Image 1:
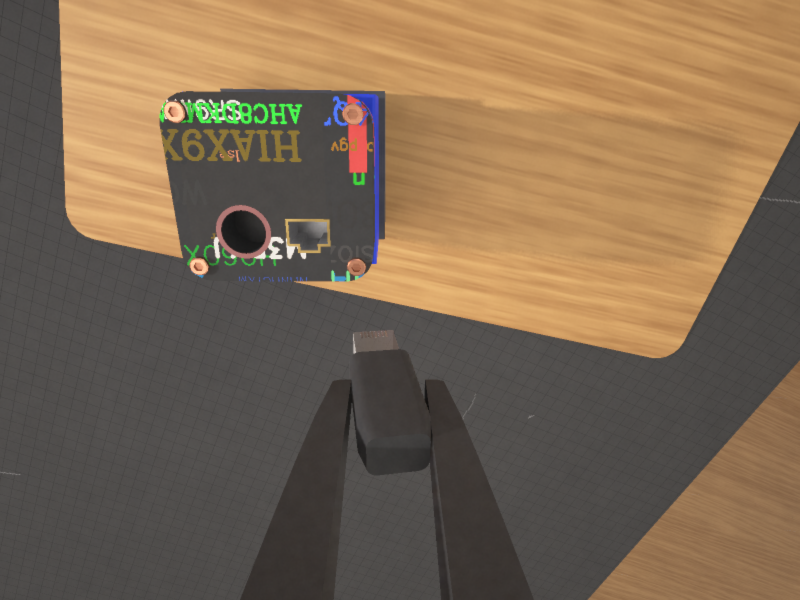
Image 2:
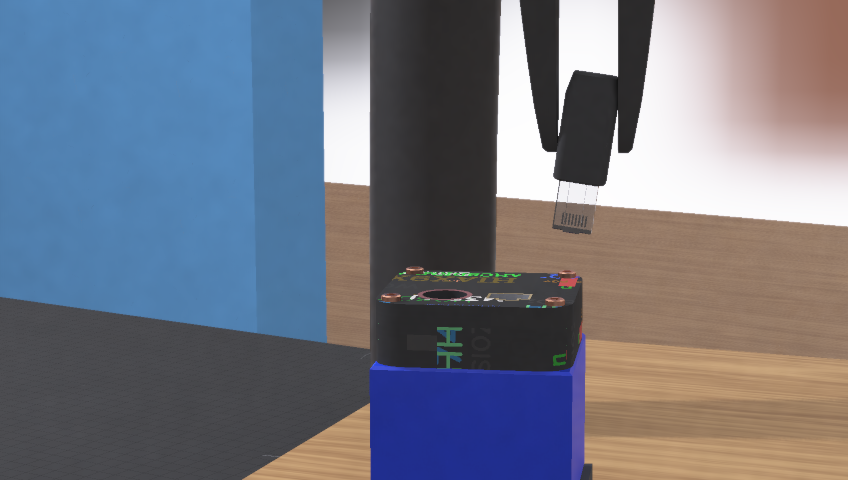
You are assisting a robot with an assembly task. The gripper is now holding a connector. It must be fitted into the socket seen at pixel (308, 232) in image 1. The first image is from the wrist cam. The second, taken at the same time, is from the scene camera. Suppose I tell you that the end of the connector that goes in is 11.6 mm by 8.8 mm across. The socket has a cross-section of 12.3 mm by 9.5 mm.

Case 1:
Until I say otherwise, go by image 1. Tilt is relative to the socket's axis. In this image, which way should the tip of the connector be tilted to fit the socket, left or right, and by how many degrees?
Right, 8 degrees
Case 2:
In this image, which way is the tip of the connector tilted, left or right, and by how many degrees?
Left, 8 degrees
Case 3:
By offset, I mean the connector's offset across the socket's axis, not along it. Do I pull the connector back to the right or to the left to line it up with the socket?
left
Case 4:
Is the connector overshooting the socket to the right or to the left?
right
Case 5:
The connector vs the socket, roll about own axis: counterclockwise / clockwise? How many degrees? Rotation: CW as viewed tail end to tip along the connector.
0°
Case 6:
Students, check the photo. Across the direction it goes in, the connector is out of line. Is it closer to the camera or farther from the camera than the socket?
Farther
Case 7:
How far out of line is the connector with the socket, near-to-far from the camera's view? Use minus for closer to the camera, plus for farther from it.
+18 mm
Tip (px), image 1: (373,340)
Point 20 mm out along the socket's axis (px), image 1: (296,250)
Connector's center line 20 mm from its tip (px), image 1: (381,379)
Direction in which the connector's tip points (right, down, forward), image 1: [-0.16, -0.41, 0.90]
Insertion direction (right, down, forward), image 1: [-0.02, -0.38, 0.92]
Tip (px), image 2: (572,229)
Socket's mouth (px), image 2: (509,296)
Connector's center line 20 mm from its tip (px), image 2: (582,164)
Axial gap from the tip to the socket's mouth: 26 mm
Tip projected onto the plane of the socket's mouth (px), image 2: (571,314)
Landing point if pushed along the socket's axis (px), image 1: (375,305)
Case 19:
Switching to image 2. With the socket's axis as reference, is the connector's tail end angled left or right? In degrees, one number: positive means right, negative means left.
8
